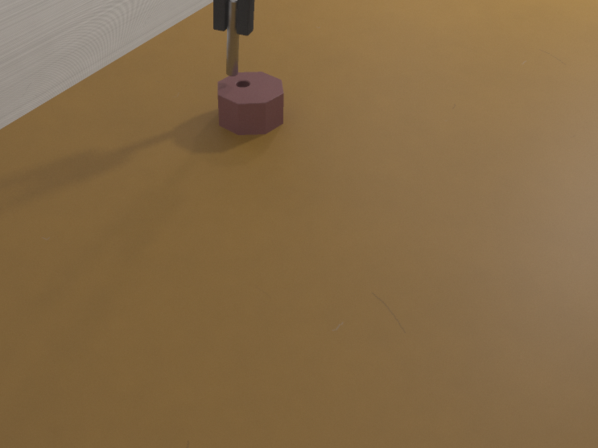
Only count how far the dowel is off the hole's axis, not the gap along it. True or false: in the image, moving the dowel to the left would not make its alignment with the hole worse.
False
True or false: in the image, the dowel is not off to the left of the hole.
False
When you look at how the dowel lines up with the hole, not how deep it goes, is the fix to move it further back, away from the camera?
No
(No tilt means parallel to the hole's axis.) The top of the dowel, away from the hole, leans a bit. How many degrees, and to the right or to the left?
3° to the right
